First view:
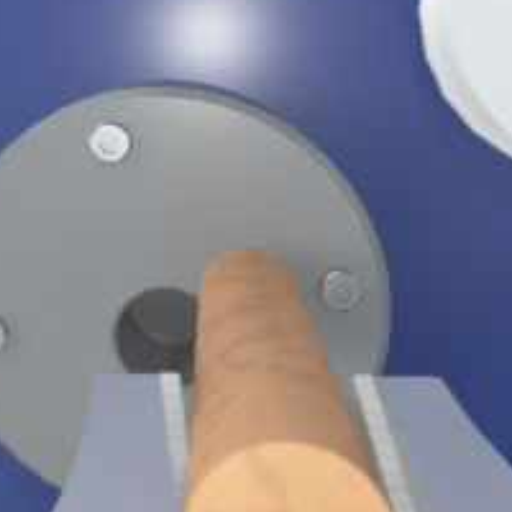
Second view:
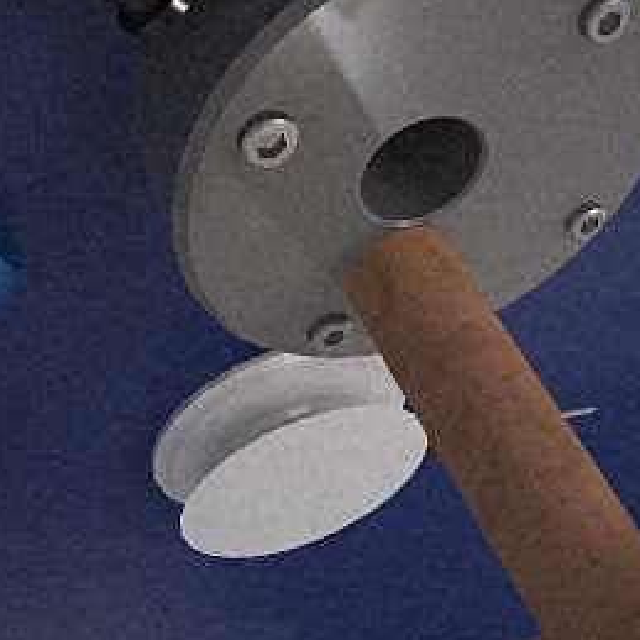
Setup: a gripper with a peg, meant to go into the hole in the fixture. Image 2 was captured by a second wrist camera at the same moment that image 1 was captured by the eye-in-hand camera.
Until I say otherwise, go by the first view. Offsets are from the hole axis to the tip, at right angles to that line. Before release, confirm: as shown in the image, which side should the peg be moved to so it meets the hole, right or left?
Left
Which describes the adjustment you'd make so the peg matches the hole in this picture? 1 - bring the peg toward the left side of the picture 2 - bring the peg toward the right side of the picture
1
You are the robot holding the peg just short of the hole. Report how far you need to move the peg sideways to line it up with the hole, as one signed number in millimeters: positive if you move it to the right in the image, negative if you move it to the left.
-12.9 mm
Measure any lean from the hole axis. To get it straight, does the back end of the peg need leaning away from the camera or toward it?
Away from the camera
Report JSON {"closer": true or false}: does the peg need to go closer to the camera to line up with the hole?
{"closer": false}
